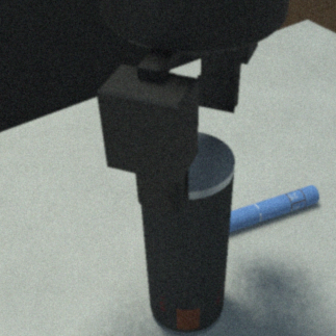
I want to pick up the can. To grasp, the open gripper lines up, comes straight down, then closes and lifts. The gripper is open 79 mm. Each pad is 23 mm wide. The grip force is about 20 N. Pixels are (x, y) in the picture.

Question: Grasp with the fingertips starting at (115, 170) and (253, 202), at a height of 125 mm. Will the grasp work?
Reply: Yes
